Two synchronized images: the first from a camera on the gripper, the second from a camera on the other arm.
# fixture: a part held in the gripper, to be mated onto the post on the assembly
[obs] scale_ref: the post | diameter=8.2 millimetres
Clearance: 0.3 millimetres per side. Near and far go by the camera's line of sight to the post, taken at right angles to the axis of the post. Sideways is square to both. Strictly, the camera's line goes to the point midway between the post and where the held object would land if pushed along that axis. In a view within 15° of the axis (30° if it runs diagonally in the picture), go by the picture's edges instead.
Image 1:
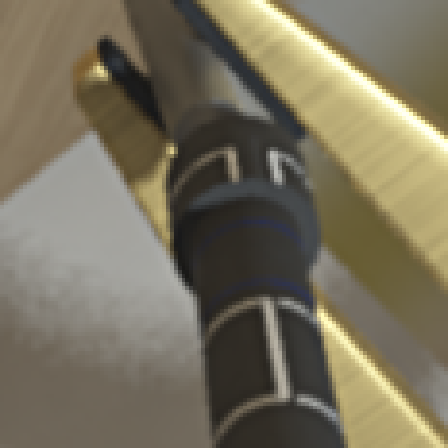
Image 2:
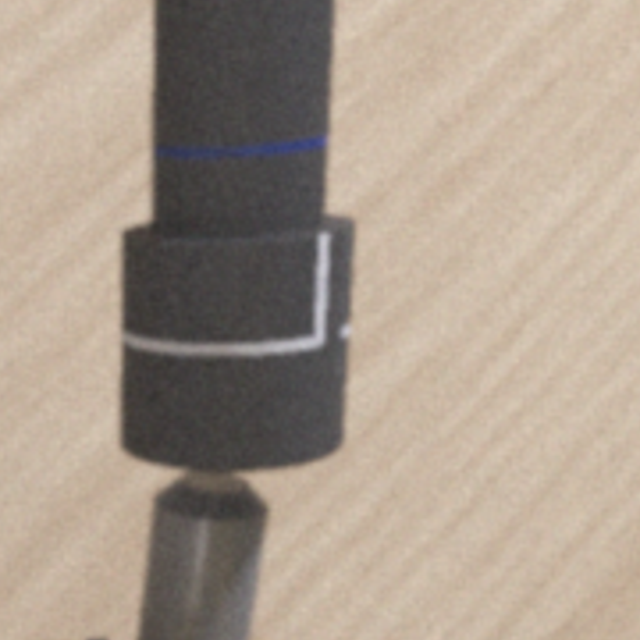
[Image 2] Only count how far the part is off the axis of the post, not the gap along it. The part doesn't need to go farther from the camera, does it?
Yes, it does.
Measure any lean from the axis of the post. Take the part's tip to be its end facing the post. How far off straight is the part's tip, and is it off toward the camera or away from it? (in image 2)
2°, toward the camera
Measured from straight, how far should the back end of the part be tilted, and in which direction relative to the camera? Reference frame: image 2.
2°, toward the camera
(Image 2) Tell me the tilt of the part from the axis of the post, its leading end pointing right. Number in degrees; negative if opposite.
6
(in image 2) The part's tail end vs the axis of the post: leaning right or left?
Left
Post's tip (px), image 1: (213, 141)
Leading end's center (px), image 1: (234, 178)
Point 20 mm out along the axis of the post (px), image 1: (247, 227)
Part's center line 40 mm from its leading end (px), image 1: (267, 379)
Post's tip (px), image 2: (214, 481)
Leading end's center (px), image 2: (229, 445)
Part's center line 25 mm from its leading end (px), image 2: (241, 67)
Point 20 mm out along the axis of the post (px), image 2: (252, 199)
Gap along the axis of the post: 0.004 m
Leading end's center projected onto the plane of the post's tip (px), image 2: (222, 495)
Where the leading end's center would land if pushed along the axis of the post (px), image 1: (228, 163)
